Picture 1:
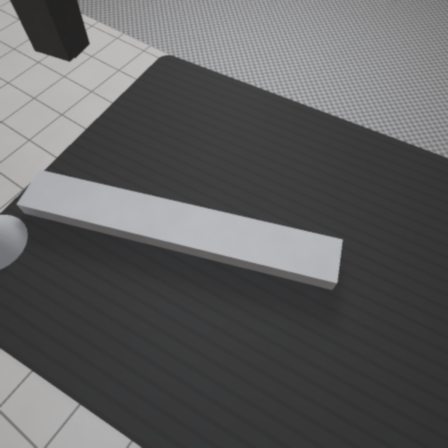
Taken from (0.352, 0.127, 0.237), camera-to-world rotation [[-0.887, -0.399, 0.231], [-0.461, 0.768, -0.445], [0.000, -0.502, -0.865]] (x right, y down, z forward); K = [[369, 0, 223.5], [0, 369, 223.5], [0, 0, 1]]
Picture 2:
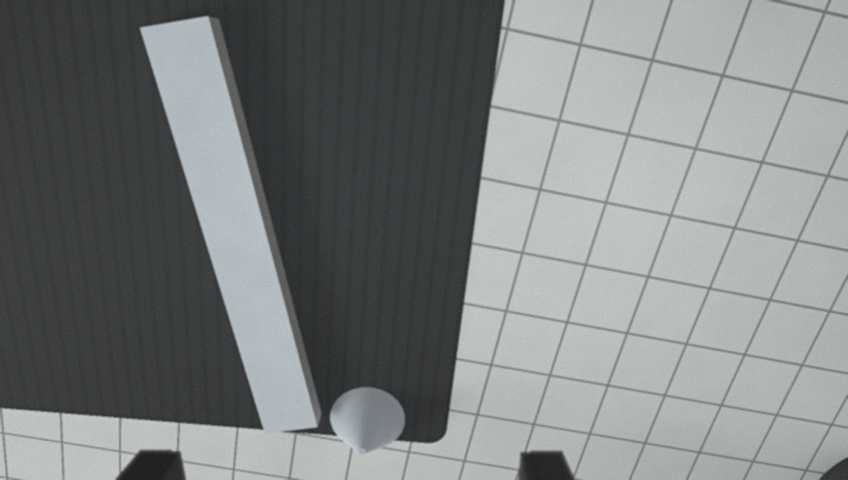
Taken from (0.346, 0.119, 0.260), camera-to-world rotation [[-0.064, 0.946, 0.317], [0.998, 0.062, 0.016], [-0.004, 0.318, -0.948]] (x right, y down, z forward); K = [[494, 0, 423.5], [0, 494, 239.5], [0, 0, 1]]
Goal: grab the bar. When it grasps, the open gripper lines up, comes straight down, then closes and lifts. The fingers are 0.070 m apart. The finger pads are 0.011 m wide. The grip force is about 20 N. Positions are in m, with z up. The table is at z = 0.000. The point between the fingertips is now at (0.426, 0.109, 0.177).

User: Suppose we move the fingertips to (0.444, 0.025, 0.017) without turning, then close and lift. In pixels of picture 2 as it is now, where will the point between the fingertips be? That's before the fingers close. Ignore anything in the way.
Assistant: (236, 258)

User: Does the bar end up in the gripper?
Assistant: No.
